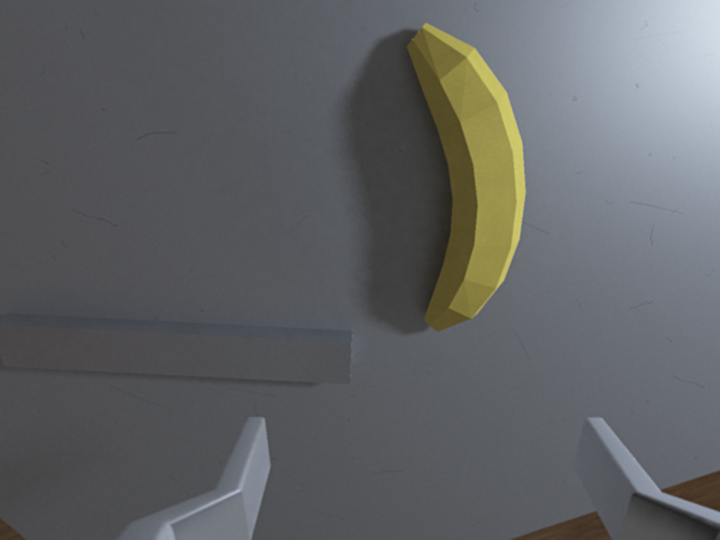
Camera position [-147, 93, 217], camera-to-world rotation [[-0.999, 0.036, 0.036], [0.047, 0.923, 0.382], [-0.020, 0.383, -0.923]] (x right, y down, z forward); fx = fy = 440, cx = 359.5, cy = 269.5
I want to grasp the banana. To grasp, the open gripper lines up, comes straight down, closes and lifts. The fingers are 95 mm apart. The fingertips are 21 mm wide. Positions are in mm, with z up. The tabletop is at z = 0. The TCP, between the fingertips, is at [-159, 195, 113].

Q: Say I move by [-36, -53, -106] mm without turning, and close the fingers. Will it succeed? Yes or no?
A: Yes
